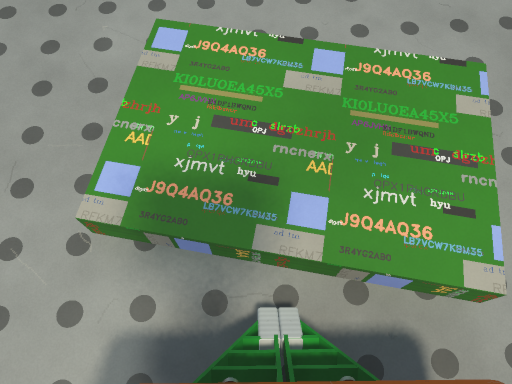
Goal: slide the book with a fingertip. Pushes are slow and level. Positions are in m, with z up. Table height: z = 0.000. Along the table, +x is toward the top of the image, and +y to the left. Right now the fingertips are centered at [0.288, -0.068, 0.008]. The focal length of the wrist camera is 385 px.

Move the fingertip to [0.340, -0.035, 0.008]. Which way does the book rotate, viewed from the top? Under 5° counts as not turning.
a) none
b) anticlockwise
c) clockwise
c

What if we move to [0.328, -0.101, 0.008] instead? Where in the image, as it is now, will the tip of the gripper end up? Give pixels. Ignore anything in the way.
[346, 226]
